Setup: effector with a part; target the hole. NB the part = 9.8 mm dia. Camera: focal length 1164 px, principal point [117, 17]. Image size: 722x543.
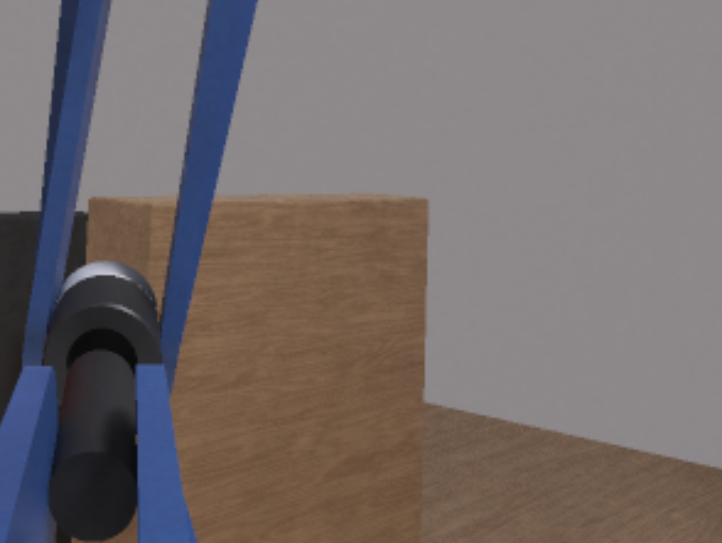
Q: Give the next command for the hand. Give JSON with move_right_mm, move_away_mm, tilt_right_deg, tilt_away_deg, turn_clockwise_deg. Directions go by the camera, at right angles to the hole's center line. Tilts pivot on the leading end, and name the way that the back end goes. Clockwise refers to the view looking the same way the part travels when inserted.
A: {"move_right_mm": 0.0, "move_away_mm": -0.1, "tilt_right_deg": 0, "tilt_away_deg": 0, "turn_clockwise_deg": 0}
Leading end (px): [100, 384]
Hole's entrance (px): [102, 363]
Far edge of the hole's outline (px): [99, 399]
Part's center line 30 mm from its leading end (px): [94, 467]
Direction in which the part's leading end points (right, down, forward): [0.01, 0.00, 1.00]
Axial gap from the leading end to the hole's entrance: 9 mm
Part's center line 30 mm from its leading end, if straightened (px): [93, 468]
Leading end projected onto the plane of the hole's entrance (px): [102, 364]
